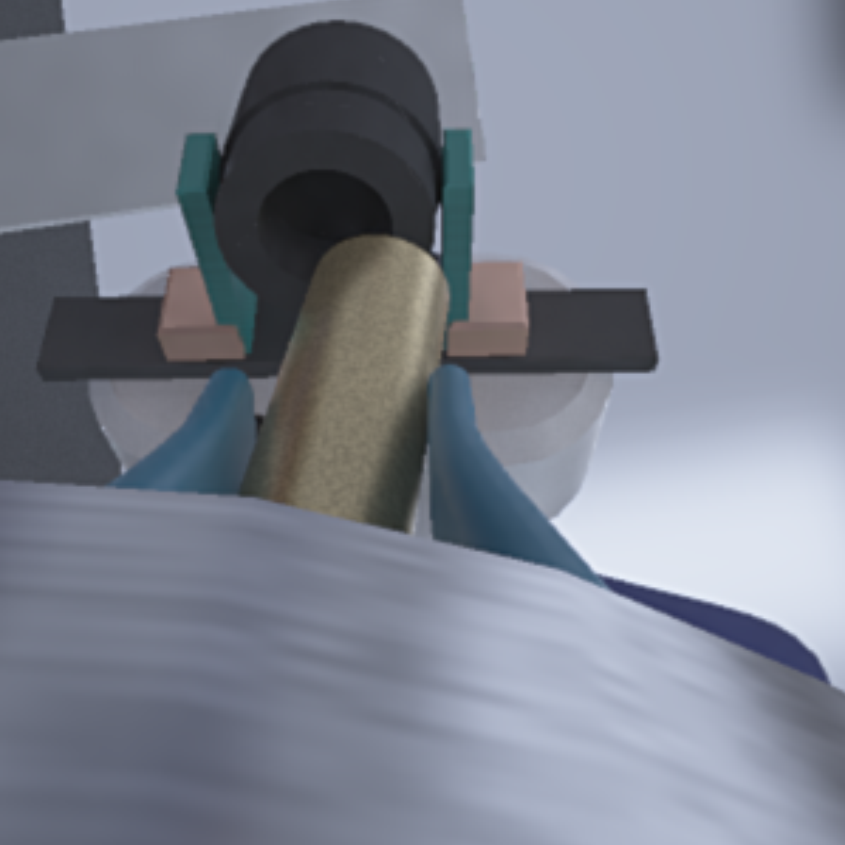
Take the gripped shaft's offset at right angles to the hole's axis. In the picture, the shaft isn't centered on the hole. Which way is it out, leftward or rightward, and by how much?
Rightward, 9.4 mm
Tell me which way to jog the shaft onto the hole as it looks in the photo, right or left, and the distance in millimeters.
Left, 9.4 millimeters
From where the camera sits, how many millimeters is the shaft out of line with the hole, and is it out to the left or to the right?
9.4 mm, to the right
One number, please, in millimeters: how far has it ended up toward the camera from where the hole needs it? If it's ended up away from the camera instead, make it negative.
-5.1 mm
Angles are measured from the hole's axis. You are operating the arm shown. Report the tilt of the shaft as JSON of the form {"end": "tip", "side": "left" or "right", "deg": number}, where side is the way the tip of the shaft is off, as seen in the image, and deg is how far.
{"end": "tip", "side": "right", "deg": 7}
